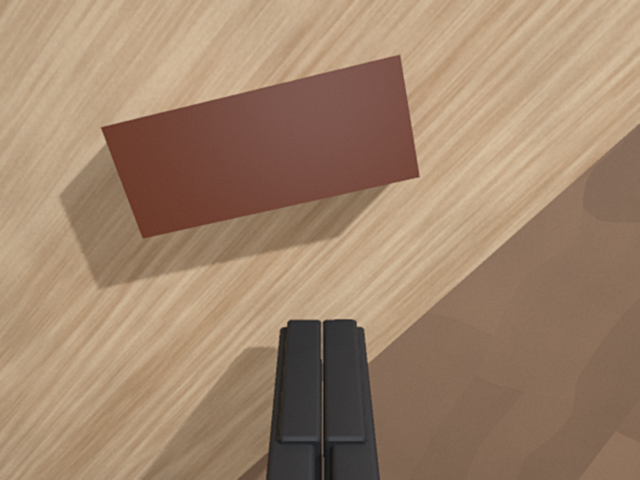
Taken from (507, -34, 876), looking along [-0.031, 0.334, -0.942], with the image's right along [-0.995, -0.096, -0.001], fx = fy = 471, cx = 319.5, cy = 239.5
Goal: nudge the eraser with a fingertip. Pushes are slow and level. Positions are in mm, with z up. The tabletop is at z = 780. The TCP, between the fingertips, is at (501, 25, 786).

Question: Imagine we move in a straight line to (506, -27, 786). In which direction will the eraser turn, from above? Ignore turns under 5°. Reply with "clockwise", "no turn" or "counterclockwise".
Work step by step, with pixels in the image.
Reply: The push goes from (322, 352) to (325, 112).
In the image, it goes mostly up.
The center of mass is at (266, 147).
The push's line passes right of the center of mass.
Pushing up, right of the center of mass, turns it counterclockwise.
Answer: counterclockwise

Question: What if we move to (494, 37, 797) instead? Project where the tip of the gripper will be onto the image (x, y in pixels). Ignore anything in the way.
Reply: (350, 437)
